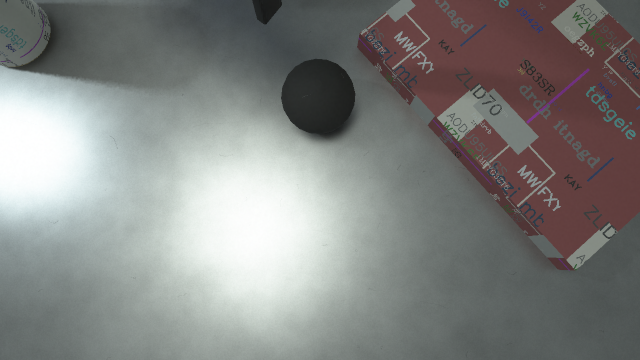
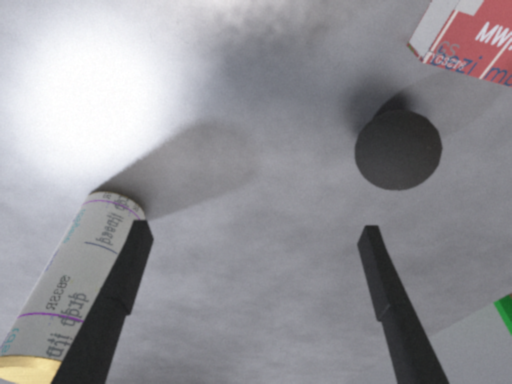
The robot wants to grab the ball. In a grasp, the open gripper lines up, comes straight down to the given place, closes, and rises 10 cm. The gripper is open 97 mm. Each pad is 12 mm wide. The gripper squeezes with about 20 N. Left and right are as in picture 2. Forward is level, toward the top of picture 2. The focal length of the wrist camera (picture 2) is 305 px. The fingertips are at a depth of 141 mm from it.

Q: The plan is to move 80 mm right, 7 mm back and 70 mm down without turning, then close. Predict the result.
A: It's held firmly, and lifts cleanly.

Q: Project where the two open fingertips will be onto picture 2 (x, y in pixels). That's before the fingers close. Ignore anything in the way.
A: [307, 151] and [459, 154]

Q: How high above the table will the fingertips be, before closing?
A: 25 mm

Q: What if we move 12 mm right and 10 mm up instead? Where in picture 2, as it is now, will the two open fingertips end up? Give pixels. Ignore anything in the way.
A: [171, 248] and [392, 253]

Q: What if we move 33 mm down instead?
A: [167, 181] and [346, 185]
